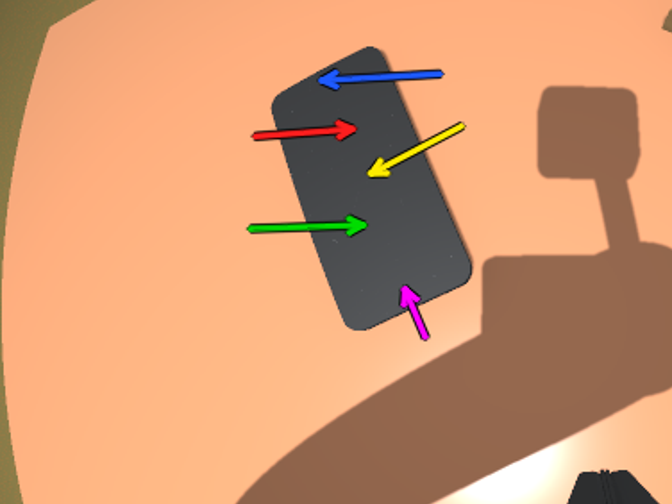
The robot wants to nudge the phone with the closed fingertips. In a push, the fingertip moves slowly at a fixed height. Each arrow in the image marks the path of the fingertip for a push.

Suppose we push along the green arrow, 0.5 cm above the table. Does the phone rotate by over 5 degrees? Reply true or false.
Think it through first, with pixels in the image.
The push goes from (250, 228) to (363, 225).
In the image, it goes mostly right.
The center of mass is at (361, 179).
The push's line passes below the center of mass.
Pushing right, below the center of mass, turns it counterclockwise.
Answer: true
